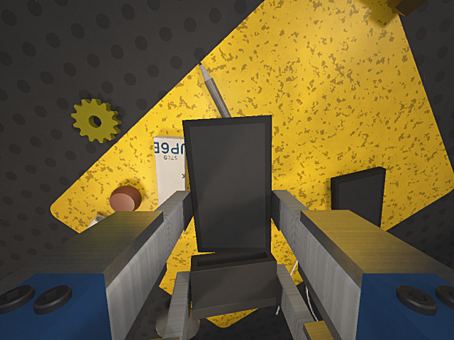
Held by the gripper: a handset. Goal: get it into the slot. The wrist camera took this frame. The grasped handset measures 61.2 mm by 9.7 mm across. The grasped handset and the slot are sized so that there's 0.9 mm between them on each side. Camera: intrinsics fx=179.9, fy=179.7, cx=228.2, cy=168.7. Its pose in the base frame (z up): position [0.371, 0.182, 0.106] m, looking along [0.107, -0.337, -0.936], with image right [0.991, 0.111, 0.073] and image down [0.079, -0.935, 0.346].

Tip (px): (233, 248)
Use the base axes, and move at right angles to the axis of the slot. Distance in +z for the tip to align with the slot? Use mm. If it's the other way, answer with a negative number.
-5.9
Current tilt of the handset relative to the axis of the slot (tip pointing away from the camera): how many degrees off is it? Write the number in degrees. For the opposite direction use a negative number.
+6.9
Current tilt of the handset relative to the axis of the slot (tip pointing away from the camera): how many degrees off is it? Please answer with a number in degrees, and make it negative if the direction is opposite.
+6.9
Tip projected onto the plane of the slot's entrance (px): (234, 262)
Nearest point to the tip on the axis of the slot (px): (232, 244)
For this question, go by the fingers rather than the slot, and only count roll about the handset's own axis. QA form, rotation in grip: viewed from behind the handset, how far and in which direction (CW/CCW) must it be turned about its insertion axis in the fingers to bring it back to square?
3.2° CCW
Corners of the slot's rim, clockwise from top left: (197, 258), (263, 250), (268, 257), (197, 266)
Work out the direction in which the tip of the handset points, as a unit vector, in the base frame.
[0.16, -0.98, 0.09]
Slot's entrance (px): (232, 257)
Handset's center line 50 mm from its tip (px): (230, 194)
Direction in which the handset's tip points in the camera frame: [0.06, 0.96, 0.26]
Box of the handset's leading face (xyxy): [197, 244, 271, 252]
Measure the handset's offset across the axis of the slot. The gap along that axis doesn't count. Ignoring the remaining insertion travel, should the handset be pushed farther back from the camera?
Yes.
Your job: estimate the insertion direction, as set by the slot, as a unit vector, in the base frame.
[0.10, -0.97, 0.21]
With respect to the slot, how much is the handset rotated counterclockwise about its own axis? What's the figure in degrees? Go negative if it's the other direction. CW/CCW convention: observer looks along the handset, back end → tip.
-14.3
